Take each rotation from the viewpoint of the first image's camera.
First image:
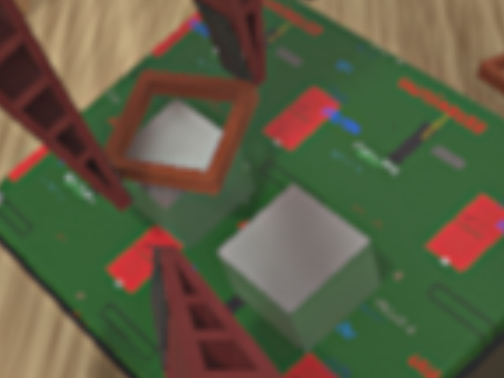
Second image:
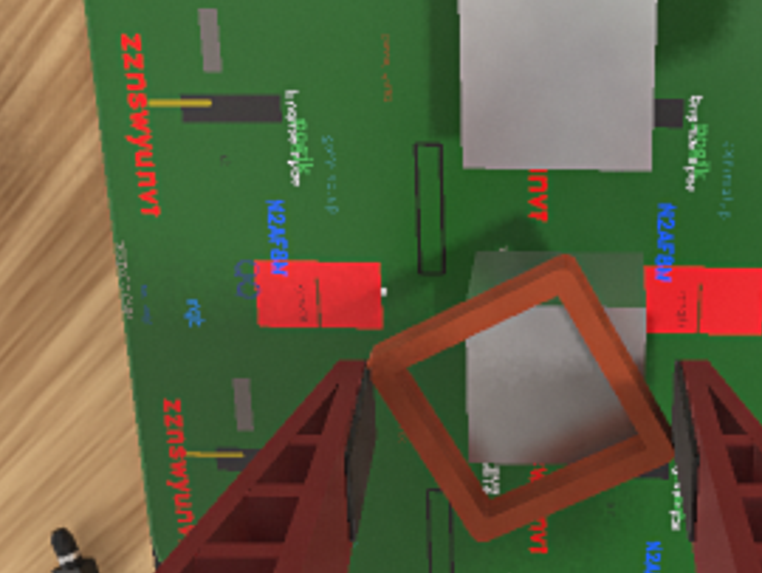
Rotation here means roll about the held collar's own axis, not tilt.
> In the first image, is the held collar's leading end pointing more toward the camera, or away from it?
Away
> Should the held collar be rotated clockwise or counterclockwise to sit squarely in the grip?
Clockwise
